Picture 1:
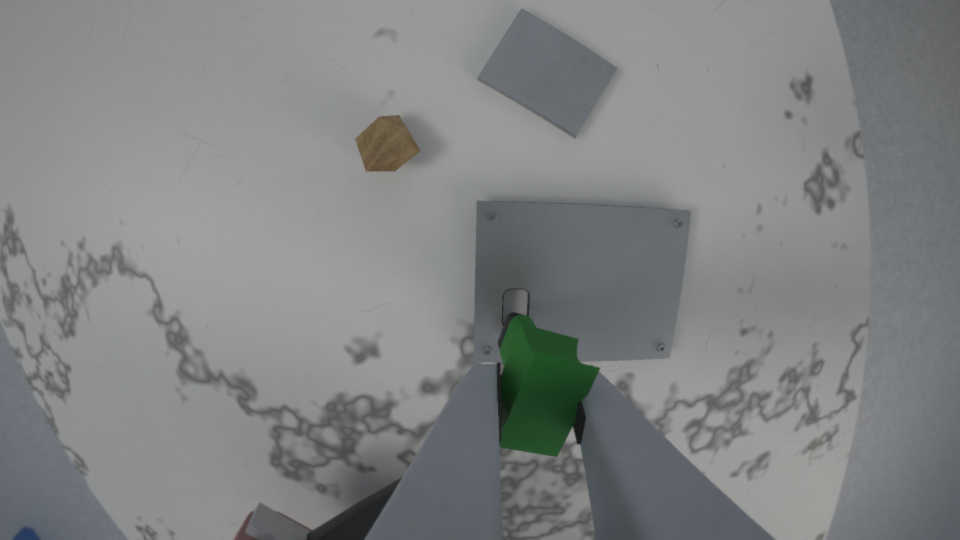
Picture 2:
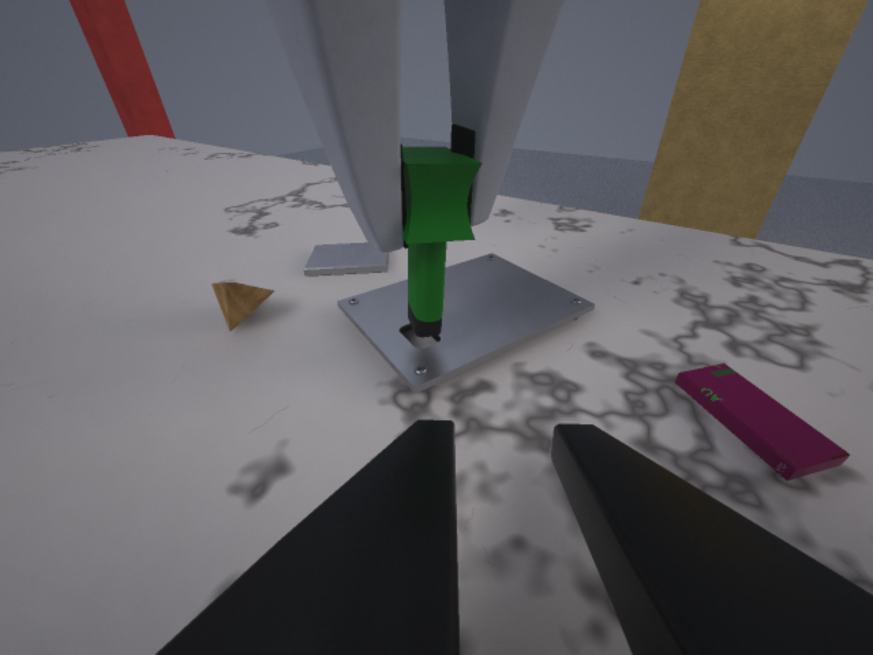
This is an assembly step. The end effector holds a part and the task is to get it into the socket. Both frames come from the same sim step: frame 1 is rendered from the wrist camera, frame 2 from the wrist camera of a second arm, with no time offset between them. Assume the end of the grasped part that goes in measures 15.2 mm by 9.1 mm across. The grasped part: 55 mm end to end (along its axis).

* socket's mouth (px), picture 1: (515, 308)
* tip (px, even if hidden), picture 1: (513, 331)
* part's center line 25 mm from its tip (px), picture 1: (526, 360)
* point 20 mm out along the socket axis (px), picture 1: (521, 328)
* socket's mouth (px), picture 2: (419, 334)
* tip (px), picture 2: (424, 325)
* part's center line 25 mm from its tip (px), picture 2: (425, 257)
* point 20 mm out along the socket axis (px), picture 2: (416, 286)
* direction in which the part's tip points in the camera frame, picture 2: [-0.04, 0.85, 0.53]
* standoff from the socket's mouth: 7.9 mm
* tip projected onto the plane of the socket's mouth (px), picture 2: (424, 343)
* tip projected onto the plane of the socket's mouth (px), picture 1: (511, 323)
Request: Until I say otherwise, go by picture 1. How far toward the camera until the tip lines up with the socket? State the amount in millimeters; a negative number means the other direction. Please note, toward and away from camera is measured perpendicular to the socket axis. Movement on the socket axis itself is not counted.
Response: +5.4
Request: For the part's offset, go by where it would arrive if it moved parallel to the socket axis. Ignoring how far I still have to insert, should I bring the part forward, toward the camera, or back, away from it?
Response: I should bring it forward.
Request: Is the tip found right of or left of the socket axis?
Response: left
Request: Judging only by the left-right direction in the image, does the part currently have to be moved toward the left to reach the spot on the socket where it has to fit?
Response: No
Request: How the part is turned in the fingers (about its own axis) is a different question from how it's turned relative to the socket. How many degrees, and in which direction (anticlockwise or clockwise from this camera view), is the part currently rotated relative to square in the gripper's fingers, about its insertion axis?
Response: 17°, clockwise
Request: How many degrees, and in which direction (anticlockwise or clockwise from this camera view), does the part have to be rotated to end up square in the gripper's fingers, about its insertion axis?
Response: 17°, anticlockwise
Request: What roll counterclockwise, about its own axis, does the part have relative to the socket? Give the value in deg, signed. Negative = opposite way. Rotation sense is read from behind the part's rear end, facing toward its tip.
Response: -17
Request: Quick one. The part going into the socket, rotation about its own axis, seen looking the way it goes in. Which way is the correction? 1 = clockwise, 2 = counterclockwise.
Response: 2
